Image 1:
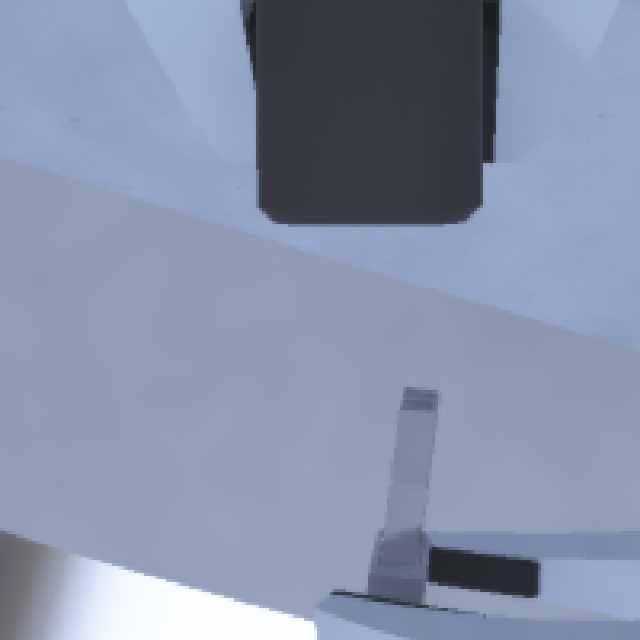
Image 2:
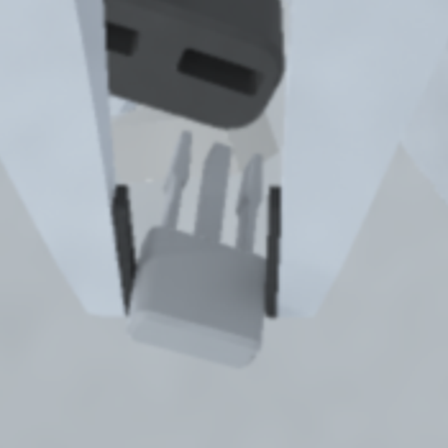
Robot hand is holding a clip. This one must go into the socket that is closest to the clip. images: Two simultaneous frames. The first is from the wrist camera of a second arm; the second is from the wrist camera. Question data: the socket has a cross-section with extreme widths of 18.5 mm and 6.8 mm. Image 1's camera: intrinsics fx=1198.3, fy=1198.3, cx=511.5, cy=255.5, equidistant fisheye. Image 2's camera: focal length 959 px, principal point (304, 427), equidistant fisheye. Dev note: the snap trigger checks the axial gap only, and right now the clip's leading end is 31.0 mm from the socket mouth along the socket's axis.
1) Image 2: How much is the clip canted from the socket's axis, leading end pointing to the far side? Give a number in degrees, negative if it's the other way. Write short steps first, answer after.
If it were straight, the clip would be seen about 38° from end-on
It's seen about 45° from end-on
Its tail end leans 45 - 38 = 7° to the far side, so its leading end points to the near side
Final answer: -7
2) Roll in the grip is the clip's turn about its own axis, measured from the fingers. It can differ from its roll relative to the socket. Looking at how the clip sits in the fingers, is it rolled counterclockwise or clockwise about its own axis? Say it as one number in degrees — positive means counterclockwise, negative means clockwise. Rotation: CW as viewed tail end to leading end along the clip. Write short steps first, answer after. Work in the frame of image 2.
Across its leading end, its midline runs from (178, 139) to (257, 165)
Square in the fingers, that would run from (176, 150) to (260, 154)
So it's rolled about 21° clockwise
Final answer: -21
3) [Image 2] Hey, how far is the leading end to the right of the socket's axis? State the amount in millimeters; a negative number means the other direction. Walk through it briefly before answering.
Leading end at (218, 152), socket at (220, 72)
Gap along the axis ≈ 31.0 mm
Pushed straight in, it lands at (221, 62)
Its miss has a component of 0.5 px right
Scale that way ≈ 4.75 px/mm
Offset = 0.5 / 4.75 = 0.1 mm
Final answer: 0.1
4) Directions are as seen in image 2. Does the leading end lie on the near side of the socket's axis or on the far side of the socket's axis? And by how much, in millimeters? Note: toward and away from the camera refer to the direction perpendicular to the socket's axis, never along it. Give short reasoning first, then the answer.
Image 2: leading end at (218, 152), socket at (220, 72)
Image 1: leading end at (420, 399), socket at (403, 195)
Let g be the gap along the axis, d the offset away from image 2's camera, and s the offset to the right in image 2
s ≈ 0.1 mm
In image 2 it looks 15.1 mm out along the axis: 0.55 g + 0.83 d = 15.1
In image 1 it looks 31.0 mm out along the axis: 1.0 g - 0.03 d - 0.07 s = 31.0
Solving: g = 30.9 mm, d = -2.3 mm
Final answer: 2.3 mm to the near side
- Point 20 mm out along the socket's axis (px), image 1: (404, 327)
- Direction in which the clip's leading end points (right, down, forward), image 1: [0.14, -0.99, -0.09]
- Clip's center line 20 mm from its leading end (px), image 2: (207, 233)
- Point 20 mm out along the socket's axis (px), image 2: (218, 127)
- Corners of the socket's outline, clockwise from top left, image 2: (185, 46), (267, 74), (254, 97), (173, 71)
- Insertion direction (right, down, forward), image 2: [-0.04, -0.82, 0.57]
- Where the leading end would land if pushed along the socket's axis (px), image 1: (419, 195)
